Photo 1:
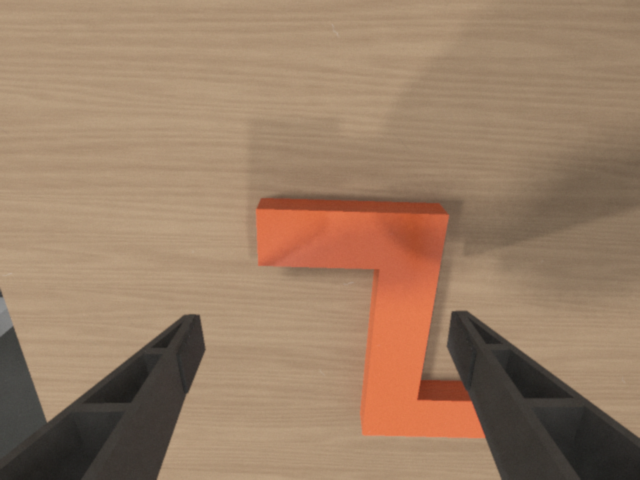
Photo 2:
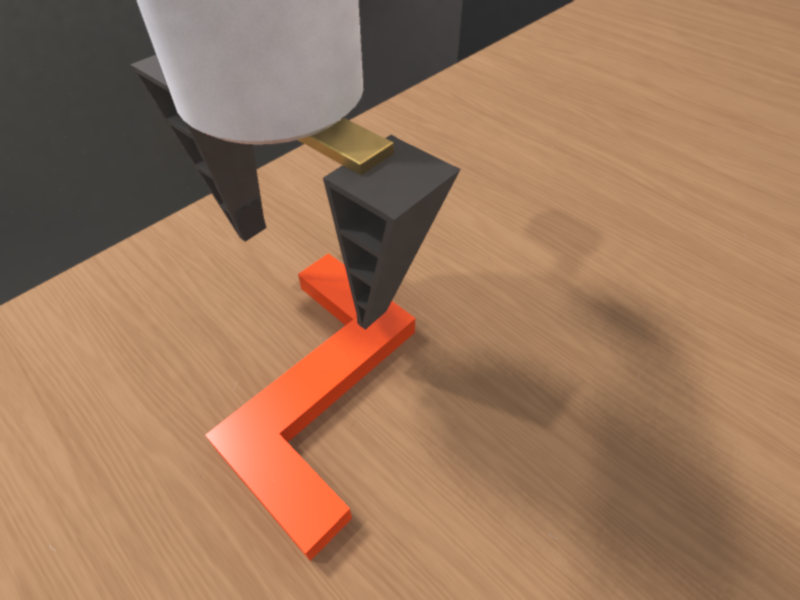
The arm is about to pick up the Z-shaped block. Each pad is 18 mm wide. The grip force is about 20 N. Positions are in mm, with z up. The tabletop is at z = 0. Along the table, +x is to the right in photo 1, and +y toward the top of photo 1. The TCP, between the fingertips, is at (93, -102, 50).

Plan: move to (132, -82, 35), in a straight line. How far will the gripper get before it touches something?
All the way

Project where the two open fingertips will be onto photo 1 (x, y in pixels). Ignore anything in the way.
(298, 271) and (537, 268)
